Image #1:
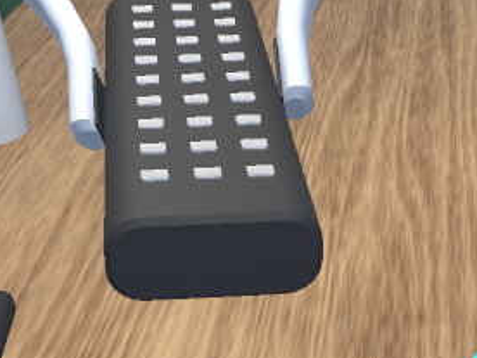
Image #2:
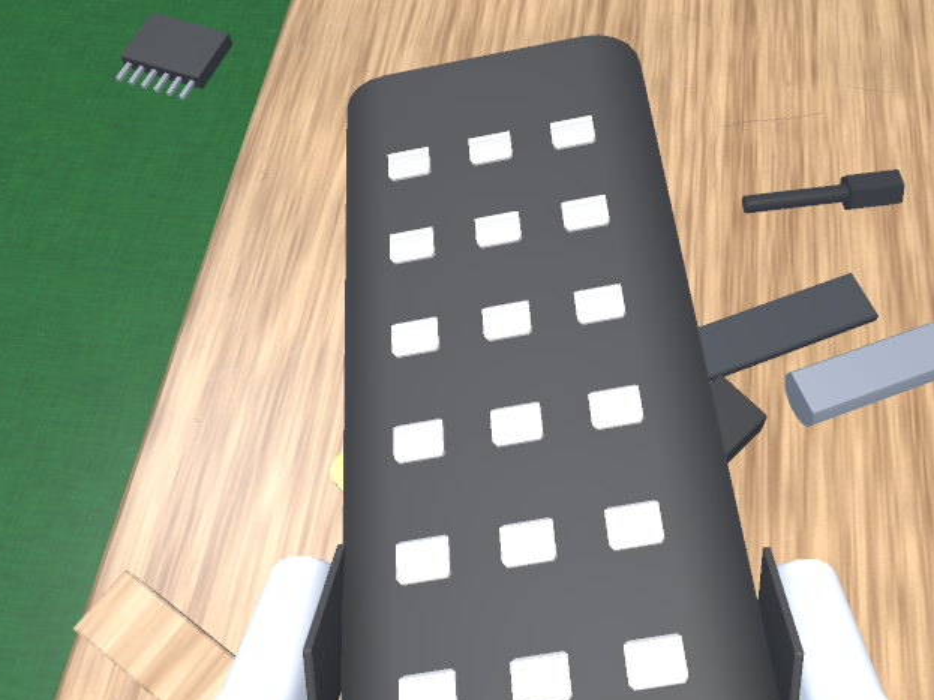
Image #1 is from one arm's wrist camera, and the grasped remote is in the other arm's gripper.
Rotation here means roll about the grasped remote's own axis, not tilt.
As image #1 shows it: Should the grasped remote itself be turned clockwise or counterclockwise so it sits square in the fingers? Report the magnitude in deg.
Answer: Counterclockwise, 10°
